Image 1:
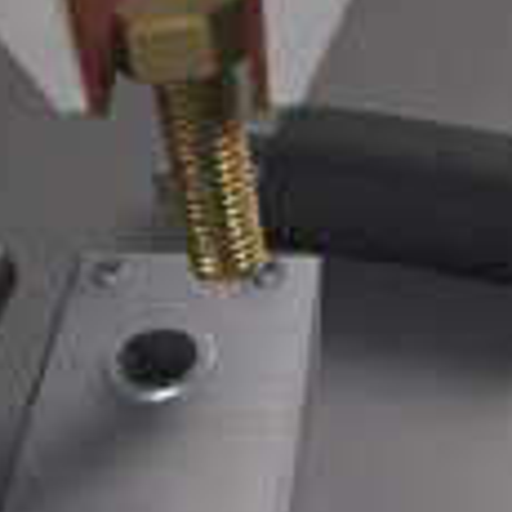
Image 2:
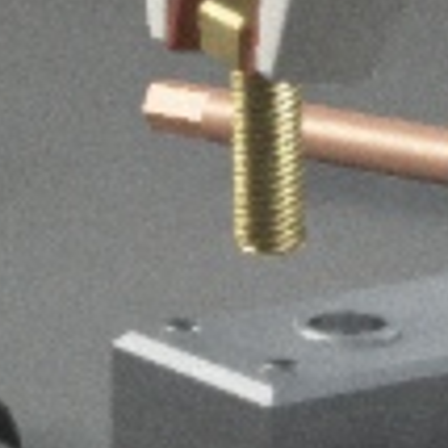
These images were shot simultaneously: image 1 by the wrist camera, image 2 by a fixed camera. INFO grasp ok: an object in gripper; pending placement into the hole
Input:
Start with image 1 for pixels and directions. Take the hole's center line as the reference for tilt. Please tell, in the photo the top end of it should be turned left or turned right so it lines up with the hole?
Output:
right
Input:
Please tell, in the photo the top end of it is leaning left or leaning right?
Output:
left
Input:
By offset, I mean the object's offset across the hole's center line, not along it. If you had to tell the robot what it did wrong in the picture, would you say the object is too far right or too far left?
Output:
I'd say it's too far right.
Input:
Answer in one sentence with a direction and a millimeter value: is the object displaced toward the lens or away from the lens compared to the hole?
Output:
It is displaced 3.4 mm away from the lens.
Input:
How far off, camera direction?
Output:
3.4 mm too far from the camera.
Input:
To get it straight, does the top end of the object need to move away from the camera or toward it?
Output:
Toward
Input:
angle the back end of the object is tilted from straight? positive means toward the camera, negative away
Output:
-9°
